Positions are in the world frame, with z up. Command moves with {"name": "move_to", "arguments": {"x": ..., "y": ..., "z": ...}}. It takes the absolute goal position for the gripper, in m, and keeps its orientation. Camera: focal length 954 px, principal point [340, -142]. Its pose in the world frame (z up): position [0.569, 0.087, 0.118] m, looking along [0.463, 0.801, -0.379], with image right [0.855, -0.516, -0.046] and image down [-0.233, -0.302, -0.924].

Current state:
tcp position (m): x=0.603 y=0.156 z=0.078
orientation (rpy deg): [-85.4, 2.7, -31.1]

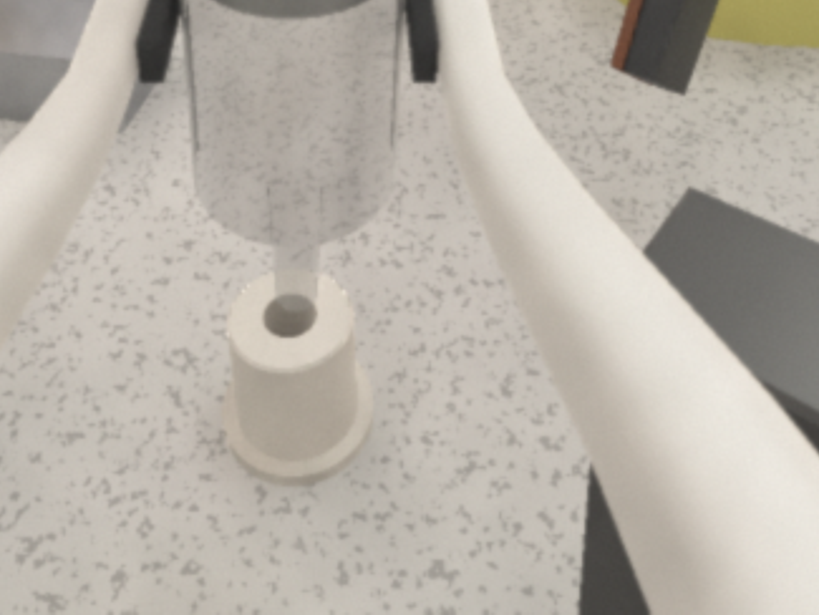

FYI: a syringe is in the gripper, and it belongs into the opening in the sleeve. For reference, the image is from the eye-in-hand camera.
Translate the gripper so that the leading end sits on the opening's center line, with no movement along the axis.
{"name": "move_to", "arguments": {"x": 0.609, "y": 0.172, "z": 0.078}}

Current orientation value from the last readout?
[-85.4, 2.7, -31.1]

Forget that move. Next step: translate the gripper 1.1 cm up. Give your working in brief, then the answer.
Now at x=0.603 y=0.156 z=0.078
Move by x=0.000 y=0.000 z=0.011
x: 0.603 + 0.000 = 0.603
y: 0.156 + 0.000 = 0.156
z: 0.078 + 0.011 = 0.089
Answer: {"name": "move_to", "arguments": {"x": 0.603, "y": 0.156, "z": 0.089}}
